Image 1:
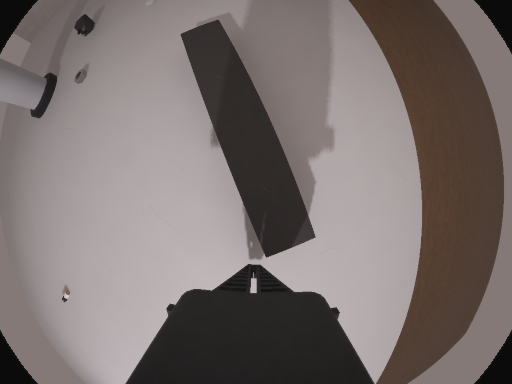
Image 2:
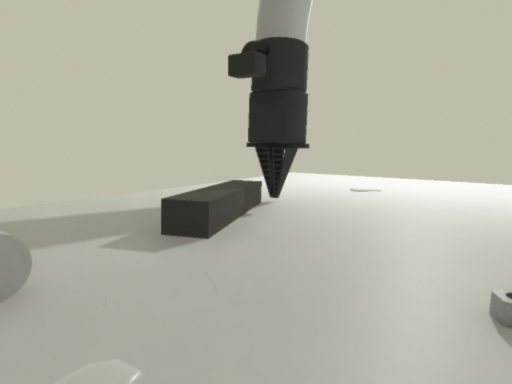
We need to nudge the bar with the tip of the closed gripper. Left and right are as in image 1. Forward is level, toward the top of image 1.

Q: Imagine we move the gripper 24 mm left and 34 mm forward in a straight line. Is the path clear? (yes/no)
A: yes
